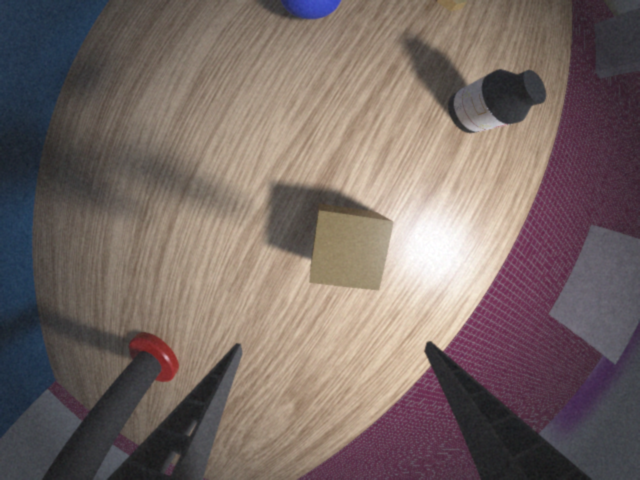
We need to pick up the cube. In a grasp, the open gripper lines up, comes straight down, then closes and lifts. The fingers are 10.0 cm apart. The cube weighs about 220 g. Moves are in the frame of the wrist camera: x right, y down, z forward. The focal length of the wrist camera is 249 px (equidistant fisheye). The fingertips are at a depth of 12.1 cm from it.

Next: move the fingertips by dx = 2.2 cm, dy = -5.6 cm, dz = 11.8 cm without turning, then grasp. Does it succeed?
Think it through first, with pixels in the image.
Open fingertips: (298, 242) and (400, 243)
Their height above the table: 3.0 cm
Way in: clear.
The fingers overlap it by 3.3 cm from their tips.
Width at the pads: 6.4 cm
Once gripped, the pads press on it about 5° from head-on.
Weight: about 220 g
Center of mass: (346, 243), 0.1 cm horizontally from the middle of where it's gripped
The pads can hold that.
Answer: Yes
